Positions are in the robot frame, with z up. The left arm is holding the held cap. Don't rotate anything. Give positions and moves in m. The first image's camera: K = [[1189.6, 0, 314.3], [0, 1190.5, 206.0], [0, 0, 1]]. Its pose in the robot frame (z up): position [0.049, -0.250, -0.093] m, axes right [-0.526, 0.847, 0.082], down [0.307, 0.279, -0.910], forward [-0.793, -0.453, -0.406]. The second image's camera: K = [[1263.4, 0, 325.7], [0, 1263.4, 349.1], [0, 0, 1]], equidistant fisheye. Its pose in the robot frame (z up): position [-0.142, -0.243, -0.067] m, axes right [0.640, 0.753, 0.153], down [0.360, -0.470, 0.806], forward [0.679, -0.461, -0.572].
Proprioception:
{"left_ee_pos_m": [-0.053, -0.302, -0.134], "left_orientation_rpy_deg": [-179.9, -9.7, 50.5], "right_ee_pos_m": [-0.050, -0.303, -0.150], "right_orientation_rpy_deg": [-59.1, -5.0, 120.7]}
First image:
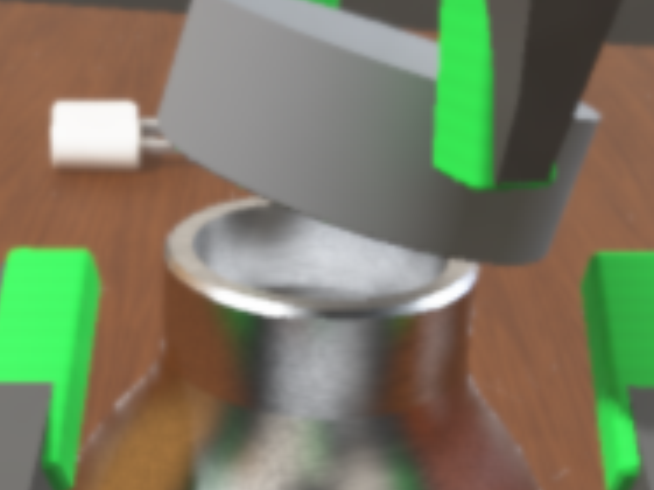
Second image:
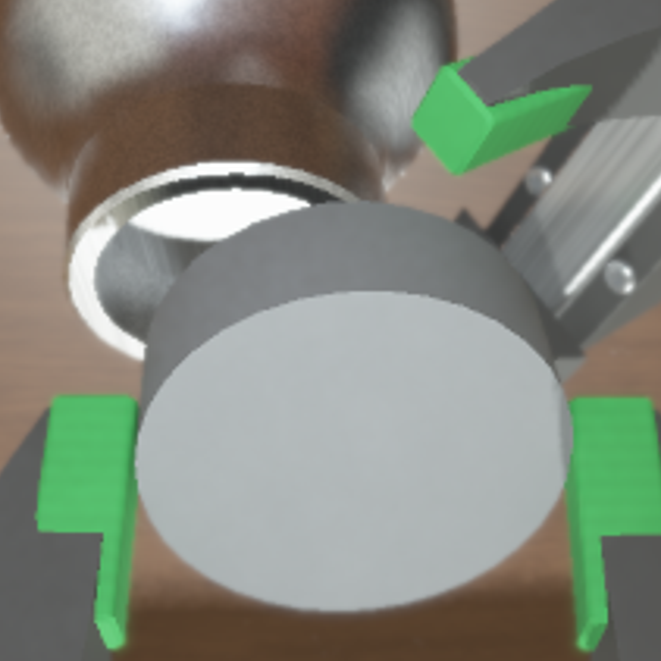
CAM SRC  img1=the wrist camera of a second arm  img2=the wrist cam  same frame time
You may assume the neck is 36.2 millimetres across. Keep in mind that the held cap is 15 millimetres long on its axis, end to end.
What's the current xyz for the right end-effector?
[-0.050, -0.303, -0.150]
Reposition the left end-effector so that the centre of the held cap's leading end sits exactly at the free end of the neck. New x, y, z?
[-0.061, -0.309, -0.147]
